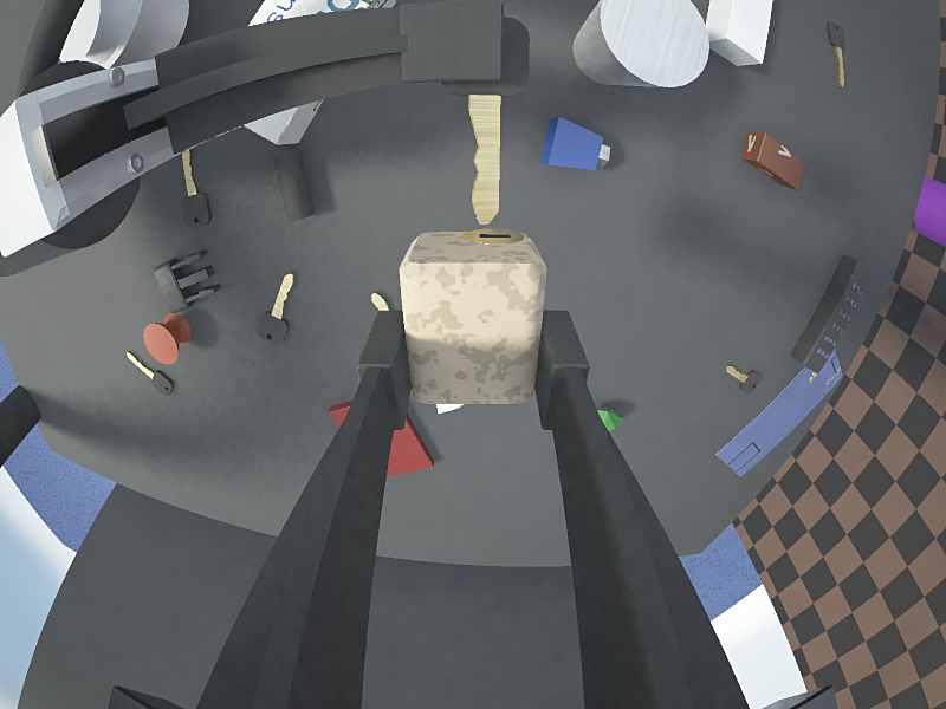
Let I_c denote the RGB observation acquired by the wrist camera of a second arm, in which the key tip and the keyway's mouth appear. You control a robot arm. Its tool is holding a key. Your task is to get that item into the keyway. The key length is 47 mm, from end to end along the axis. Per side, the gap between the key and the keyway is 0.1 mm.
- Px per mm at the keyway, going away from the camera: 1.3
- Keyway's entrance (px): (494, 235)
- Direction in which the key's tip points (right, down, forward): [0.00, 0.83, 0.56]
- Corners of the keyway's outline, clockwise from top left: (479, 234), (509, 234), (510, 237), (479, 237)
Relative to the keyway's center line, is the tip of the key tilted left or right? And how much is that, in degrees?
0°
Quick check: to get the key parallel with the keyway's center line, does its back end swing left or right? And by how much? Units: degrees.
0°
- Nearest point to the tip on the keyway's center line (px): (494, 230)
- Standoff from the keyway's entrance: 1 mm
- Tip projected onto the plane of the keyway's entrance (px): (483, 227)
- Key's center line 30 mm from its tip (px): (484, 90)
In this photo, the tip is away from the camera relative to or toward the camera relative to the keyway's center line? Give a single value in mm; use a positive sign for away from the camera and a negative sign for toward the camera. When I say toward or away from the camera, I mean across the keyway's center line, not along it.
7
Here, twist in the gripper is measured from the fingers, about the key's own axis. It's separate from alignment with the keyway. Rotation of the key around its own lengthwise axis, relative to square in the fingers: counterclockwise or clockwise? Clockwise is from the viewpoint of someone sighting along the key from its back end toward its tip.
Counterclockwise
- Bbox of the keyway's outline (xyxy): [479, 234, 510, 237]
